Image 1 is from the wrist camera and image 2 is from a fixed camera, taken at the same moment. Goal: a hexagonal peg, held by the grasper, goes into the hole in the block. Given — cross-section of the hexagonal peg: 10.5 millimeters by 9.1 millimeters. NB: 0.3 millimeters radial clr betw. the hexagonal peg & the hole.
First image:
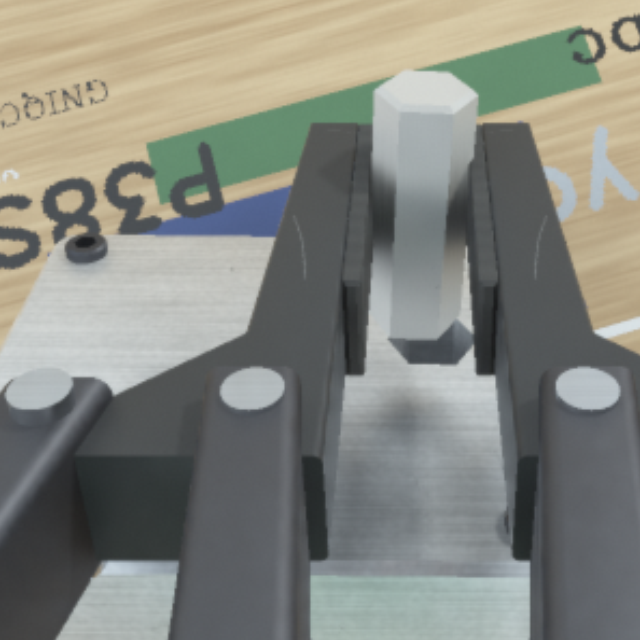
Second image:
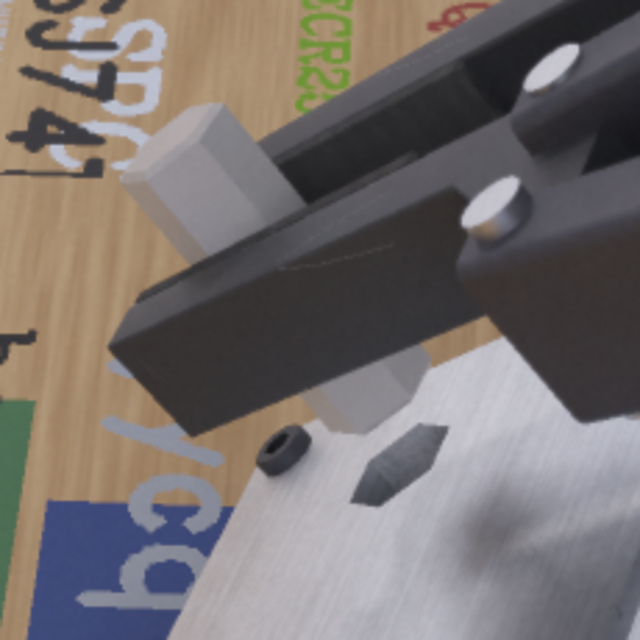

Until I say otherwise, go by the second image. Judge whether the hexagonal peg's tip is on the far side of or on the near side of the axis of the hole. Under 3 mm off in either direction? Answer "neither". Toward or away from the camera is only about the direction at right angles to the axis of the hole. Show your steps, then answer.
The second image: tip at [385, 400], hole at [399, 464]
The first image: tip at [413, 317], hole at [432, 339]
Let g be the gap along the axis, d the offset away from the second image's camera, and s the offset to the right in the second image
s ≈ 2.7 mm
In the second image it looks 4.8 mm out along the axis: 0.92 g + 0.39 d = 4.8
In the first image it looks -2.2 mm across the axis (right is positive): 0.74 d + 0.68 s = -2.2
Solving: g = 7.5 mm, d = -5.5 mm
Answer: Near side
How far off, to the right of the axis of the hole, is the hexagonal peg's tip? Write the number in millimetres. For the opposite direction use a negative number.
2.7
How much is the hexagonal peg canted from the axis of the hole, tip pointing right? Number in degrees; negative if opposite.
-1
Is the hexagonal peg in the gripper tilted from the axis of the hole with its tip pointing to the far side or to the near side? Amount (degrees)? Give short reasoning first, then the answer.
If it were straight, the hexagonal peg would be seen about 68° from end-on
It's seen about 70° from end-on
Its back end leans 70 - 68 = 2° to the far side, so its tip points to the near side
Answer: Near side, 2 degrees
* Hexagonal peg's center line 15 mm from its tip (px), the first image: [420, 204]
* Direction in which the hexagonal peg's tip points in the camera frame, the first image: [-0.05, 0.86, 0.50]
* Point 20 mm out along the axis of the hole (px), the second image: [252, 298]
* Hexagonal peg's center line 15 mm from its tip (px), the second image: [273, 266]
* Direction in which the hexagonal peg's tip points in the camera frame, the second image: [0.62, 0.71, 0.35]
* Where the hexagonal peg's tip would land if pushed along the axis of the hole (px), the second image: [439, 463]
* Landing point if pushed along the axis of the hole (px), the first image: [412, 368]
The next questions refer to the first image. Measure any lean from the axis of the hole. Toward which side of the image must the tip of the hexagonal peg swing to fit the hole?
Right
